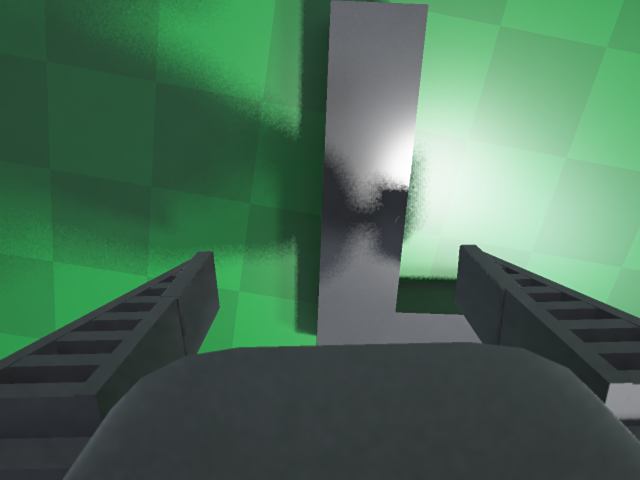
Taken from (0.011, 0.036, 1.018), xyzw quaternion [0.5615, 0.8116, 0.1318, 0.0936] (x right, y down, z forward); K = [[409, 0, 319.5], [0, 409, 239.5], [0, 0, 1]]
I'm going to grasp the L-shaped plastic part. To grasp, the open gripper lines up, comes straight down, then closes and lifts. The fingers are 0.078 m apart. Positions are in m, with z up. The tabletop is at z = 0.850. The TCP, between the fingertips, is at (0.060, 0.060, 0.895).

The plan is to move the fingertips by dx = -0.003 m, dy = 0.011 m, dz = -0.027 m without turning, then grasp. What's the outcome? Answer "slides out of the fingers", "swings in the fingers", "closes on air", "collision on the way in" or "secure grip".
secure grip

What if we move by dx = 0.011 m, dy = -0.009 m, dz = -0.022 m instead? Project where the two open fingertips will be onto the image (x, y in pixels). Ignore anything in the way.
(201, 272) and (405, 267)

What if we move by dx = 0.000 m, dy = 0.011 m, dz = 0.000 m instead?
(248, 291) and (486, 285)

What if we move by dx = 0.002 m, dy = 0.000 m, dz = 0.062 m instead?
(132, 428) and (557, 420)
